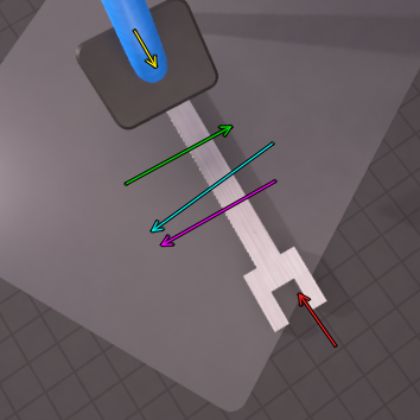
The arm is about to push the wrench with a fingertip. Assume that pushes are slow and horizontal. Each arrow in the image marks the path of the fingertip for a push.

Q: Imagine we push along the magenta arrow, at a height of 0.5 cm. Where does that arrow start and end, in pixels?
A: From [275, 181] to [162, 244]

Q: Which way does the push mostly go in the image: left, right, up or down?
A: left

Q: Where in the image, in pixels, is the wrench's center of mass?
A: [227, 191]

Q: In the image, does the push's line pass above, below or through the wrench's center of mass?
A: Below it

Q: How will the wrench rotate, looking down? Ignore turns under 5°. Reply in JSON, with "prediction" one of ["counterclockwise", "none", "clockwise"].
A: {"prediction": "clockwise"}
